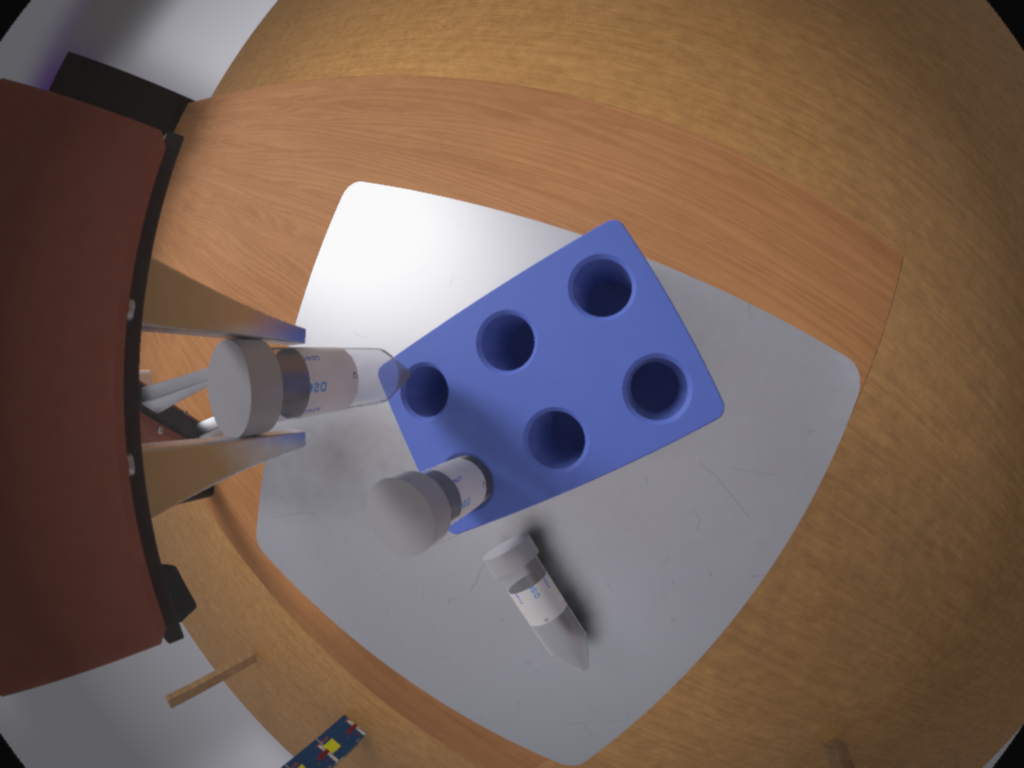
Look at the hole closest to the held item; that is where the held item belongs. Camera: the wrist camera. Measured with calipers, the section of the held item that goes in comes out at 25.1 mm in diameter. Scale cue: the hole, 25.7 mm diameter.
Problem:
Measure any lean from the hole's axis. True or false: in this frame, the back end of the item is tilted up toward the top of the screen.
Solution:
False

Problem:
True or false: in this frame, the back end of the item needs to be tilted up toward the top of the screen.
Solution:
True

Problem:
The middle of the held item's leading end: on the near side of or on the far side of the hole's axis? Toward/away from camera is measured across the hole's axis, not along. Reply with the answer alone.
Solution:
Far side

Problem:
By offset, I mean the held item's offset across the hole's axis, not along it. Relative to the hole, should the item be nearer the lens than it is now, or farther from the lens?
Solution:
Nearer

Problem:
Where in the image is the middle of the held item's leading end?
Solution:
(405, 373)

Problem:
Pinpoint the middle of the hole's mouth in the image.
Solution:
(424, 391)

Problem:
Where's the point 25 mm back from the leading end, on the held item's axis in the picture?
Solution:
(372, 376)

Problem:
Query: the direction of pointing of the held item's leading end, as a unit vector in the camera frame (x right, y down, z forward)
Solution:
[0.34, -0.08, 0.94]

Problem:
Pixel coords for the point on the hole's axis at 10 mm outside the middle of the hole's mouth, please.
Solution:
(412, 392)

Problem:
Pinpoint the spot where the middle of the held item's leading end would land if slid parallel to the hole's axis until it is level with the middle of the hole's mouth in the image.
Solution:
(407, 373)

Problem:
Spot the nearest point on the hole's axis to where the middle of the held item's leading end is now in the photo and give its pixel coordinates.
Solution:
(421, 391)
